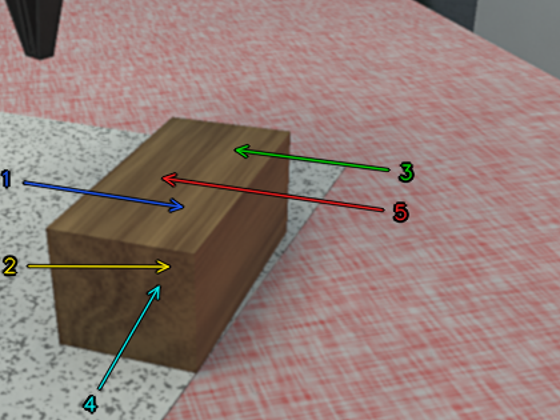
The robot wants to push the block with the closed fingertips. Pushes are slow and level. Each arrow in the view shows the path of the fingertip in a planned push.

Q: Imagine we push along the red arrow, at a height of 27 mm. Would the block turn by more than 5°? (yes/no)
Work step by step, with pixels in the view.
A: The push goes from [382, 210] to [163, 178].
In the view, it goes mostly left.
The center of mass is at [183, 230]. Projected to the push's height, it's at [182, 216].
The push's line passes above the center of mass.
Pushing left, above the center of mass, turns it counterclockwise.
Answer: yes
